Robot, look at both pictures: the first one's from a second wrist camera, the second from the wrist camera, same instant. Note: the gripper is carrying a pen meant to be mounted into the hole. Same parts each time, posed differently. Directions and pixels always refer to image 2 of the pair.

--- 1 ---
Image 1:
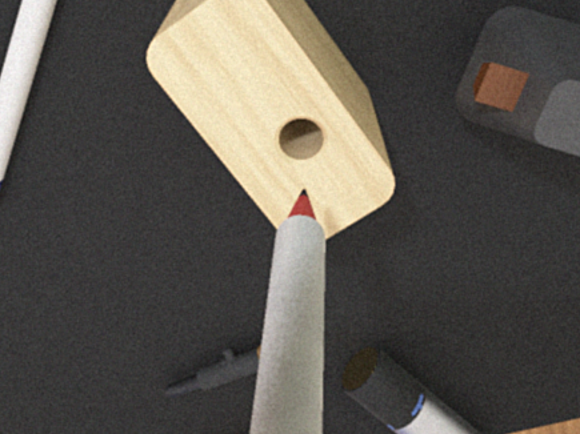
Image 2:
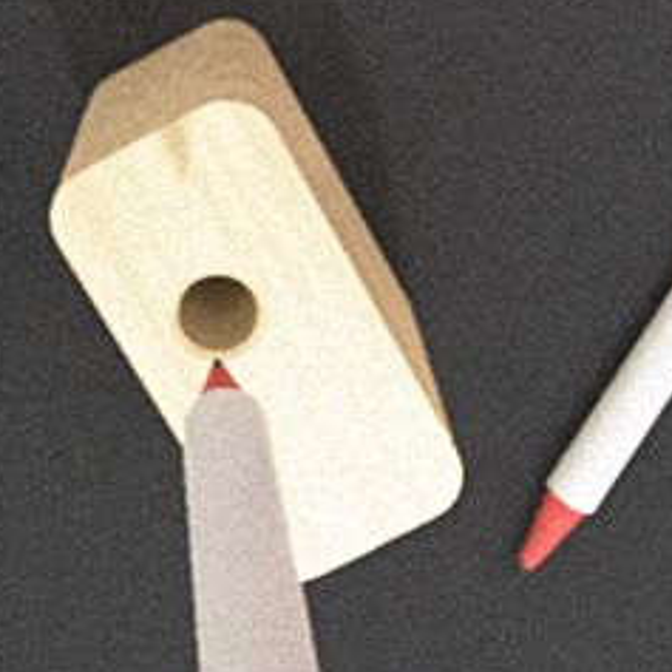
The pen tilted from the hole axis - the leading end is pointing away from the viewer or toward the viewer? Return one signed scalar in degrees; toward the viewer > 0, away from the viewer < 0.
0.0
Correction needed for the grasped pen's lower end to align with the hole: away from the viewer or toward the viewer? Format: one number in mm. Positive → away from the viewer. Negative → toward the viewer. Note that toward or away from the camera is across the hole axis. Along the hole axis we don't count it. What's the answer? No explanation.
2
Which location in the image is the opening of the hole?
(218, 315)
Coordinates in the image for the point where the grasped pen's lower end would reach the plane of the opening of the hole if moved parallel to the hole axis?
(217, 300)

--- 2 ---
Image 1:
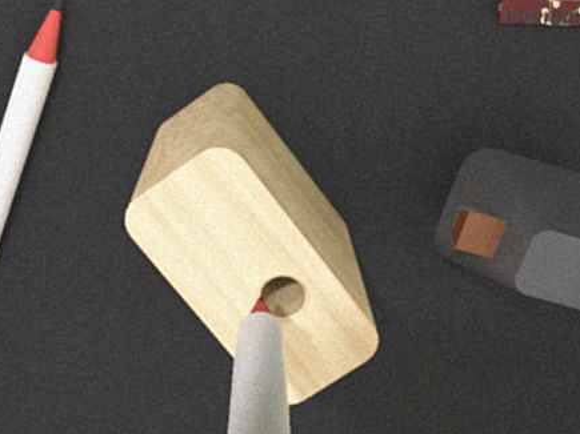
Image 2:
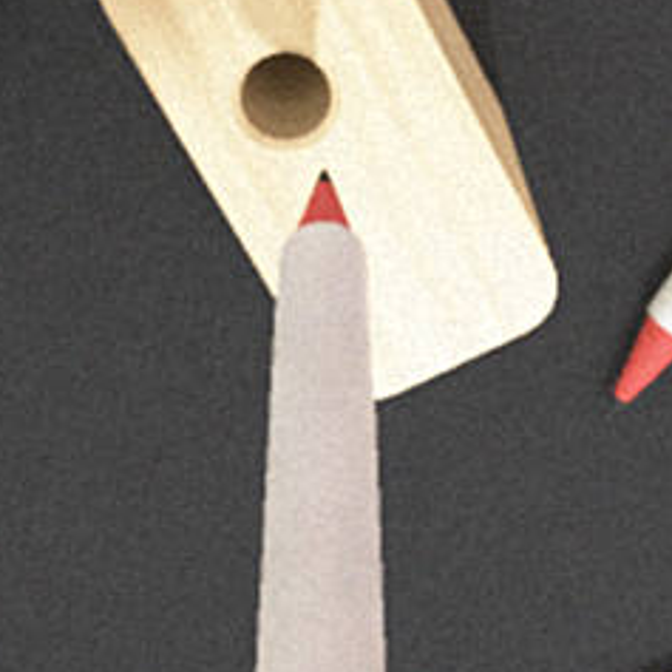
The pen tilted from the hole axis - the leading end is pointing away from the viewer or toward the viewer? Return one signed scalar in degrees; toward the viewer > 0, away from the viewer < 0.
8.3
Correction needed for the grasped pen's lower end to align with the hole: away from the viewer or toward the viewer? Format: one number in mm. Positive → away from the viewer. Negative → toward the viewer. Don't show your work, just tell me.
-6
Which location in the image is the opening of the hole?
(285, 99)
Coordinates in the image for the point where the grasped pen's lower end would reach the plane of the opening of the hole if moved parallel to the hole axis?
(324, 146)
